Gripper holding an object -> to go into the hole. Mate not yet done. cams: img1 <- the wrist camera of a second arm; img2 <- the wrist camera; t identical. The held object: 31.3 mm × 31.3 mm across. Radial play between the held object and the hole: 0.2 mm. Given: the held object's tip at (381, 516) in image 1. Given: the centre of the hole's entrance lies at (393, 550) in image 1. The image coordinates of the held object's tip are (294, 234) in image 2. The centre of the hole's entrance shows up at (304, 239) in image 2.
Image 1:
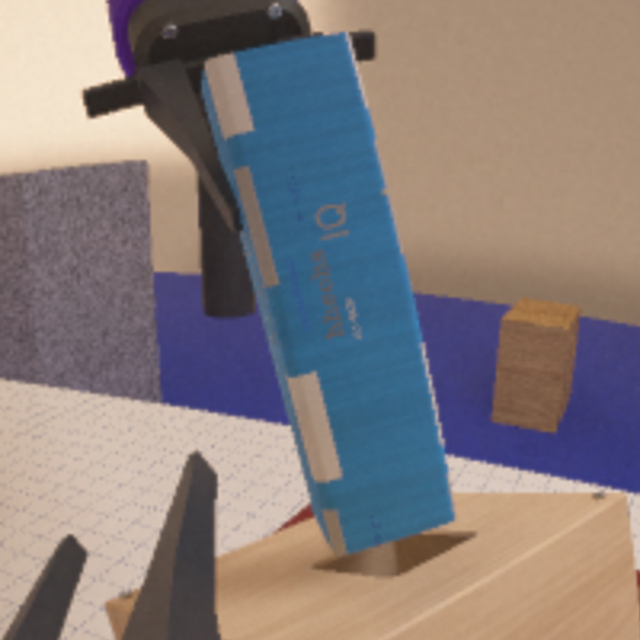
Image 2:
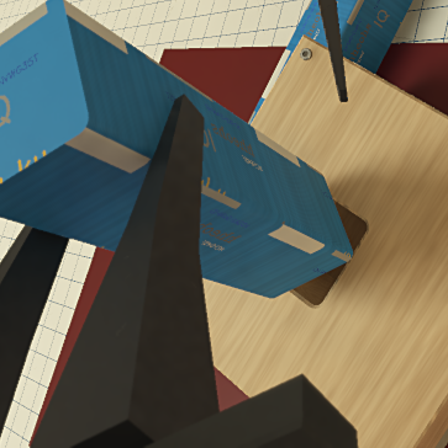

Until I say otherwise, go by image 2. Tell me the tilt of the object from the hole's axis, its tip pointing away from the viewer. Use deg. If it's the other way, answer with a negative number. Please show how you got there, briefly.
Tip at (294, 234)
50 mm back along its center line: (206, 192)
If it were straight, that would be at (211, 225)
The difference has a component of 10.6 px away from the viewer
At about 3.4 px/mm, that's 10.6 / 3.4 = 3.1 mm
Its rear end leans asin(3.1 / 50) = 4° that way, so its tip points toward the viewer
=> -4
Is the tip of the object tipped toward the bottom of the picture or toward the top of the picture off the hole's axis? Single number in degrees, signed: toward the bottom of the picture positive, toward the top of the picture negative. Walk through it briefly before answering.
Tip at (294, 234)
50 mm back along its center line: (206, 192)
If it were straight, that would be at (211, 225)
The difference has a component of 33.0 px toward the top of the picture
At about 3.97 px/mm, that's 33.0 / 3.97 = 8.3 mm
Its rear end leans asin(8.3 / 50) = 10° that way, so its tip points toward the bottom of the picture
=> +10
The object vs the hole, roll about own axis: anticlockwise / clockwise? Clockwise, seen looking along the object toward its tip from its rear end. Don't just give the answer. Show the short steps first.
Across its tip, its midline runs from (253, 256) to (337, 212)
Matched to the hole, that would run from (266, 276) to (323, 193)
So it's rolled about 31° clockwise
=> clockwise
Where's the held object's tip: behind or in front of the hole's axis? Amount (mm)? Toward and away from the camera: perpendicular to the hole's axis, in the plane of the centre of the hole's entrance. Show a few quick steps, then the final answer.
Image 2: tip at (294, 234), hole at (304, 239)
Image 1: tip at (381, 516), hole at (393, 550)
Let g be the gap along the axis, d the offset away from image 2's camera, and s the offset downward in image 2
s ≈ -1.2 mm
In image 2 it looks 3.2 mm out along the axis: 0.41 g + 0.91 d + 0.01 s = 3.2
In image 1 it looks 9.0 mm out along the axis: 0.96 g - 0.1 d + 0.25 s = 9.0
Solving: g = 9.6 mm, d = -0.8 mm
=> 0.8 mm in front
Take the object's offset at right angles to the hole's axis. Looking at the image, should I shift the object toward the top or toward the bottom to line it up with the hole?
Shift it toward the bottom of the image.
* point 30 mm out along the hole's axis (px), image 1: (368, 437)
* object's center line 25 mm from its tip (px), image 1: (360, 424)
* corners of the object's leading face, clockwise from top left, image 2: (240, 213), (321, 169), (355, 257), (267, 301)
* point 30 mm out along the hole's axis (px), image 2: (262, 235)
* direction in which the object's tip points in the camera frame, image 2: [0.45, 0.31, 0.84]
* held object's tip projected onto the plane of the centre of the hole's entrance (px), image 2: (307, 235)
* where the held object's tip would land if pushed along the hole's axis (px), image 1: (389, 552)
